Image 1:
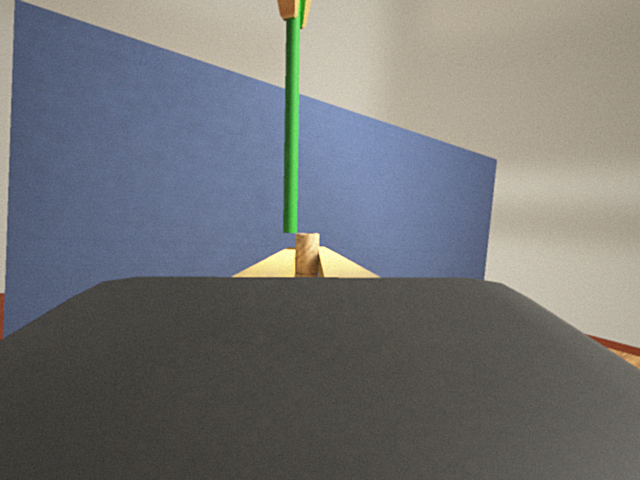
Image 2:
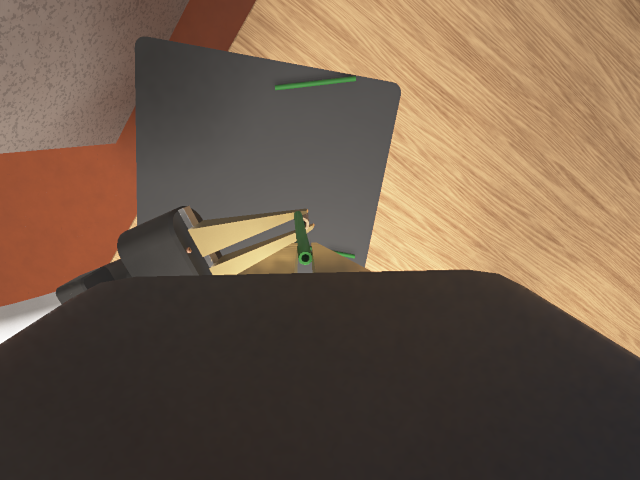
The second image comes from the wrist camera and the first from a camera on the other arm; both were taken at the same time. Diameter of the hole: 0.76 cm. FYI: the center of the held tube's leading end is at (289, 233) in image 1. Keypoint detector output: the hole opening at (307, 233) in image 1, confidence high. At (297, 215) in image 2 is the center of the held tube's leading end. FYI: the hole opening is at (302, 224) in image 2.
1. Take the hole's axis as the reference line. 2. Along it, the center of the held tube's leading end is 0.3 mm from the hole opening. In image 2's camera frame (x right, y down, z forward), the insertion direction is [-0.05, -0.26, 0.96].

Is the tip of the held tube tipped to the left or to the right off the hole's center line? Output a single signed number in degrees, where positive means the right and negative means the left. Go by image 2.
-2

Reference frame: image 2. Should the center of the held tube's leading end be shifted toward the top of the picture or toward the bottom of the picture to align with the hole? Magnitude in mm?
Down, 8.1 mm

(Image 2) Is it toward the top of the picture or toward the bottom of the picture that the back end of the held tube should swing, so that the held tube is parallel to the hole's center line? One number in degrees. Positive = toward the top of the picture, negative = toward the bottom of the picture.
-1

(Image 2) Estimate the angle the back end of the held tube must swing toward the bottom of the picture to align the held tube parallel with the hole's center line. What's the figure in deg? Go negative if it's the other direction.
1
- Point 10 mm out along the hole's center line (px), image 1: (307, 213)
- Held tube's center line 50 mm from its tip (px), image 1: (291, 133)
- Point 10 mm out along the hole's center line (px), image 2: (302, 227)
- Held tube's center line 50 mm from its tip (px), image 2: (300, 227)
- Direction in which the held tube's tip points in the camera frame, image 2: [-0.09, -0.25, 0.96]
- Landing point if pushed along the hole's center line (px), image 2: (297, 215)
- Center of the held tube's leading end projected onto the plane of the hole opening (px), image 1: (289, 233)
